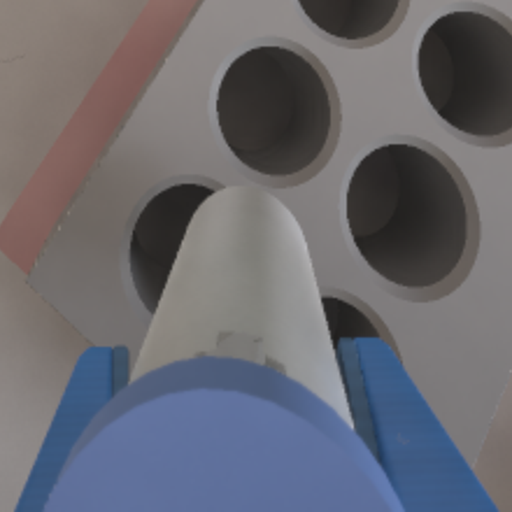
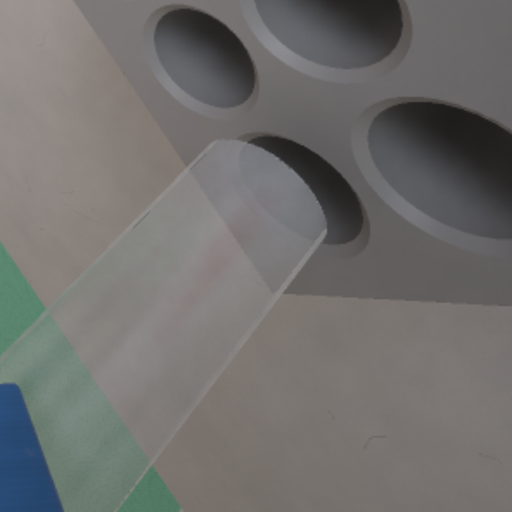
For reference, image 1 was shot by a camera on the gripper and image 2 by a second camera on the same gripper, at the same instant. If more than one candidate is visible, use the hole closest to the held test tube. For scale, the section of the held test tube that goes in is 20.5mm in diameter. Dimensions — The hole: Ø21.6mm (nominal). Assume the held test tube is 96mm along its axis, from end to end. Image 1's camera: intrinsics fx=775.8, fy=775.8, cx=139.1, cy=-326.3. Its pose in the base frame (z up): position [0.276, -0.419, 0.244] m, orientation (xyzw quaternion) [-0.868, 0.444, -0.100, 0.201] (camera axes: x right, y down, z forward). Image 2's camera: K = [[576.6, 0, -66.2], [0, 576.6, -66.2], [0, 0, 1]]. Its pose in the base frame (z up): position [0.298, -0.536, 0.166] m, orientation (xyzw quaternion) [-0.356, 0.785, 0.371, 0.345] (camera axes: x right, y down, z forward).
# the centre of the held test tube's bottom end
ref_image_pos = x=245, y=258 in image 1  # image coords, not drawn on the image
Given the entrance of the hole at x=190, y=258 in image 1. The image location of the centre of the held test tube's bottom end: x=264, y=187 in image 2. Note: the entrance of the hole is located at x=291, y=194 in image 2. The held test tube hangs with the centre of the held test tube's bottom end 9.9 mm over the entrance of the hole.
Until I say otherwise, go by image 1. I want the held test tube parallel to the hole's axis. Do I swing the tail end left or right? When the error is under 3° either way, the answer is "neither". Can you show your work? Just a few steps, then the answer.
Leading end at x=245, y=258
50 mm back along its center line: x=240, y=370
If it were straight, that would be at x=301, y=370
The difference has a component of 60.2 px left
At about 9.32 px/mm, that's 60.2 / 9.32 = 6.5 mm
Its tail end leans asin(6.5 / 50) = 7° that way, so its leading end points right
Final answer: Right
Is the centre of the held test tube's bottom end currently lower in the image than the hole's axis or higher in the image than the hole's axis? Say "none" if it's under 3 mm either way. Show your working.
Leading end at x=245, y=258, hole at x=190, y=258
Gap along the axis ≈ 9.9 mm
Pushed straight in, it lands at x=239, y=244
Its miss has a component of 13.1 px up in the image
Scale that way ≈ 6.96 px/mm
Offset = 13.1 / 6.96 = 1.9 mm
Final answer: none
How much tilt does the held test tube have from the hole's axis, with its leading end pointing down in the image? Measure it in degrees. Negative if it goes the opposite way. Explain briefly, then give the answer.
Leading end at x=245, y=258
50 mm back along its center line: x=240, y=370
If it were straight, that would be at x=301, y=370
The difference has a component of 1.2 px down in the image
At about 12.05 px/mm, that's 1.2 / 12.05 = 0.1 mm
Its tail end leans asin(0.1 / 50) = 0° that way
Final answer: 0
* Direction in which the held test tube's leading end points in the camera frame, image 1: [0.13, 0.43, 0.89]
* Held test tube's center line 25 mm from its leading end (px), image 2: x=175, y=288
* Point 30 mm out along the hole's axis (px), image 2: x=197, y=298
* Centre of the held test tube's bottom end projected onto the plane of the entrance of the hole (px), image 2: x=293, y=157
